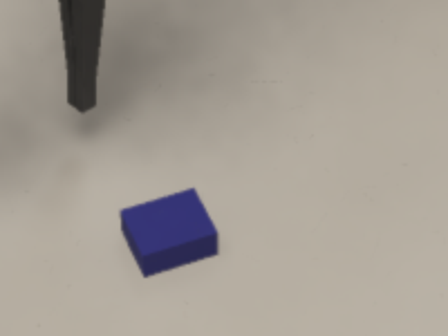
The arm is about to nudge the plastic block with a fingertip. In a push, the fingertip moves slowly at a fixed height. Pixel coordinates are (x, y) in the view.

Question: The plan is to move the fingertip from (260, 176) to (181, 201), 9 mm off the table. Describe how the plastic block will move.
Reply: It slides, and turns counterclockwise by about 20° (seen from above).
